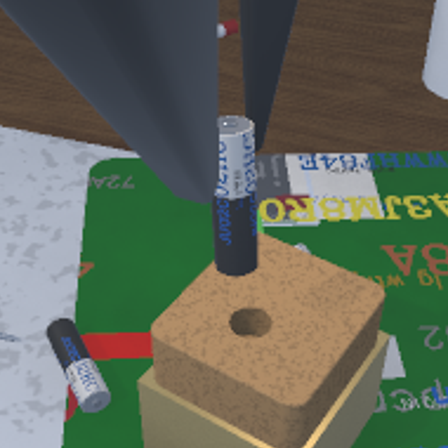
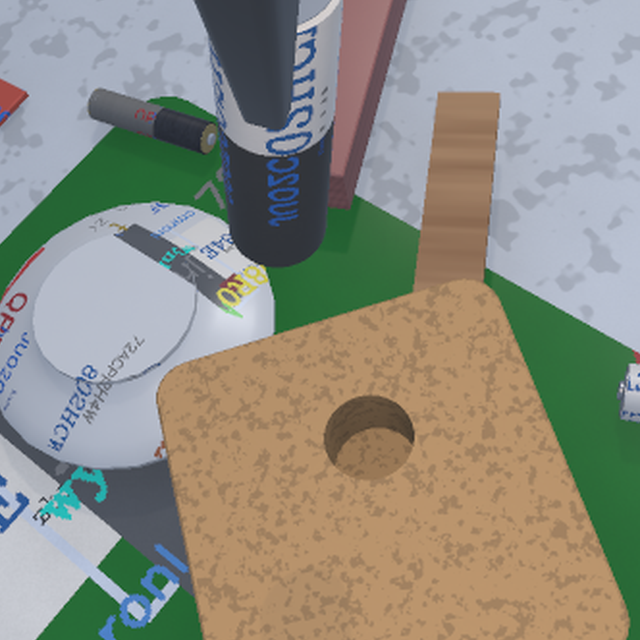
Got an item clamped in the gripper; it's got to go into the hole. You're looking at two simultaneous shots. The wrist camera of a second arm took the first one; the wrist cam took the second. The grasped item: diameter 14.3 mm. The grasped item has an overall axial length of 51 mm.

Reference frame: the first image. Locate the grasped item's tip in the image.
(237, 265)
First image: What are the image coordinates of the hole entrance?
(250, 322)
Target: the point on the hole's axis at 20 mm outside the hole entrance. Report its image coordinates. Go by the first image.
(252, 285)
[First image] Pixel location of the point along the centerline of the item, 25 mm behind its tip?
(233, 198)
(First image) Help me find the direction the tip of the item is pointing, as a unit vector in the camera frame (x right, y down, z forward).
[0.03, 0.84, 0.54]
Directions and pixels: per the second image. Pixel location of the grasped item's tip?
(277, 225)
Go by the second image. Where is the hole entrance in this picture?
(368, 436)
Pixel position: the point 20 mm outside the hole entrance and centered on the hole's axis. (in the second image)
(356, 391)
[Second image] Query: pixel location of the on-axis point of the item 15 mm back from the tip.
(276, 169)
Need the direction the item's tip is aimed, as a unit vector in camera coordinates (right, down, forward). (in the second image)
[0.00, 0.39, 0.92]
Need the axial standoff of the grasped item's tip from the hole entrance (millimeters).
46
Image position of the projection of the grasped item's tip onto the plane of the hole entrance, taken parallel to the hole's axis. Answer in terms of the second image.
(321, 360)
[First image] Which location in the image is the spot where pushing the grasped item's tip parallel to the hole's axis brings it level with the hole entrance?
(234, 356)
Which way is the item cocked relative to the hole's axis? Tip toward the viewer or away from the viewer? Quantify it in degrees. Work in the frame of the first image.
10 degrees toward
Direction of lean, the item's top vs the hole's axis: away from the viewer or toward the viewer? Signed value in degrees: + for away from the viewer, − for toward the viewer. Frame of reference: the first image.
10
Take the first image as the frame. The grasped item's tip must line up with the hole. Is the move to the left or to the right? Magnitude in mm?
5 mm right
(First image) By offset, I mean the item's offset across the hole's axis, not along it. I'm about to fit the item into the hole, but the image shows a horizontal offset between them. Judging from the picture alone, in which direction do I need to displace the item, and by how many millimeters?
Right, 5 mm.
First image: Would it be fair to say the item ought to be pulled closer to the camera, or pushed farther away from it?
pushed
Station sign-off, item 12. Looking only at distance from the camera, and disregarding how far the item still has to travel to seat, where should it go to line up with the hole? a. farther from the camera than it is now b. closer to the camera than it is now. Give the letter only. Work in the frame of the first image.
a
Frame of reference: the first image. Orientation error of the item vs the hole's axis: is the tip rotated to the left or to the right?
Right
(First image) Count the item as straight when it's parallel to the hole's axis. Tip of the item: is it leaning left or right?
Right.
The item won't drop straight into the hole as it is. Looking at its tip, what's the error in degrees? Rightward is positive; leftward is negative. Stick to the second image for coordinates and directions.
-9°
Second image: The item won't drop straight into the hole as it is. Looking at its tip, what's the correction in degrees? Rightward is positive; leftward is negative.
+9°
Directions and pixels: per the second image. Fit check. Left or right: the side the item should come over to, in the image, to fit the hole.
Right
